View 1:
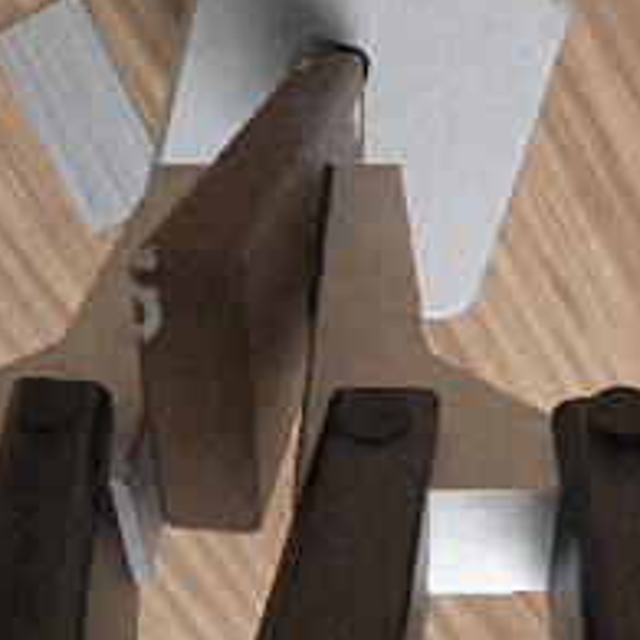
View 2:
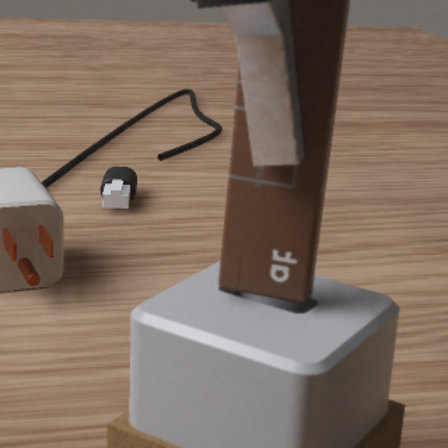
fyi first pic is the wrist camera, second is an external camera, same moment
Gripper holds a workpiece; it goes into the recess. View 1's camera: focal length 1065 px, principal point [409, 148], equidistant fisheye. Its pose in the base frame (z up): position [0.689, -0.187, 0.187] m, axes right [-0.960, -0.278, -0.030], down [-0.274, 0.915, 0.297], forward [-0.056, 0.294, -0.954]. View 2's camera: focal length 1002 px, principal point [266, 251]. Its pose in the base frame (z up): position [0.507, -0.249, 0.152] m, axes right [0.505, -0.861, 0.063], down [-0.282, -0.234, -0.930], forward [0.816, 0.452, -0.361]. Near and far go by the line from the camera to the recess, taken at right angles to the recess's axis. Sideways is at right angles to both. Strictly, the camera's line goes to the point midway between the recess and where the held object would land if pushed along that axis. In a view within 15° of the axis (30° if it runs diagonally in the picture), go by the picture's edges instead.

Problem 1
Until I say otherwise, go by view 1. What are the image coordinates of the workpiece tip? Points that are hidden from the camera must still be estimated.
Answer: [334, 134]
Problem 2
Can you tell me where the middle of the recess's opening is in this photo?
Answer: [312, 128]
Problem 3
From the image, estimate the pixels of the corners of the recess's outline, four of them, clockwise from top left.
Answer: [298, 30], [374, 52], [326, 222], [253, 201]
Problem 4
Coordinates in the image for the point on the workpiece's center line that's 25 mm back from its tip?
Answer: [302, 196]
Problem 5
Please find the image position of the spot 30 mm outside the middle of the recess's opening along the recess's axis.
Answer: [277, 213]
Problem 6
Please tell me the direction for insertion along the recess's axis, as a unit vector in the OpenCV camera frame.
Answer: [0.03, -0.30, 0.95]
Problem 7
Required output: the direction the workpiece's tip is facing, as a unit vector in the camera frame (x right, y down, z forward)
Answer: [0.07, -0.26, 0.96]
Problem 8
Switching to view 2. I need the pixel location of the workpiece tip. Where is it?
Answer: [264, 291]
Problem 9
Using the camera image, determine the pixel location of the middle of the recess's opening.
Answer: [268, 295]
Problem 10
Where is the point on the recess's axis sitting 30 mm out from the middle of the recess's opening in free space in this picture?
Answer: [276, 171]
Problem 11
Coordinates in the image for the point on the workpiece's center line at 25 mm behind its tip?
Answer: [276, 186]
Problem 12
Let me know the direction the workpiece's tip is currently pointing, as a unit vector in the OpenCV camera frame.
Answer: [-0.10, 0.94, 0.33]
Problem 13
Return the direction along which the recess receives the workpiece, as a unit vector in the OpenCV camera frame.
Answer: [-0.06, 0.93, 0.36]
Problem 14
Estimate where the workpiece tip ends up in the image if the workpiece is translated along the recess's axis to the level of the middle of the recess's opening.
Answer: [264, 300]
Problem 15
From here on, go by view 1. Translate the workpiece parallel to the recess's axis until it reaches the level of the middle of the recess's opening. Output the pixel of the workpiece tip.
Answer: [336, 129]
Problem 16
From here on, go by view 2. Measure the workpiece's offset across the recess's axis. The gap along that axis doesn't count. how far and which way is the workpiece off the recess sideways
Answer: 0.8 mm left
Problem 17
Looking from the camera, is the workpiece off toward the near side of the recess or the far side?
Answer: Near side
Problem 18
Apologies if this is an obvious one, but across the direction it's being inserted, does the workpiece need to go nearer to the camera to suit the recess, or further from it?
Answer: further
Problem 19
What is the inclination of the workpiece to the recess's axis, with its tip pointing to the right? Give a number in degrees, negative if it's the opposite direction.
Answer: -2.3
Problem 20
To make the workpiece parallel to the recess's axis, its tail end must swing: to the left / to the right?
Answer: Left
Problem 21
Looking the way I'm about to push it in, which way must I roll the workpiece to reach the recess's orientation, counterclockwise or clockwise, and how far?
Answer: Clockwise, 16.2°.
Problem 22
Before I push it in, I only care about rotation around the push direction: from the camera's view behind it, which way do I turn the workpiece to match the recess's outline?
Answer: Clockwise
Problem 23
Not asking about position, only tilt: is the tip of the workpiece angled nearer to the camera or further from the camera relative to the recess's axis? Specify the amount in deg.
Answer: 1.6° nearer
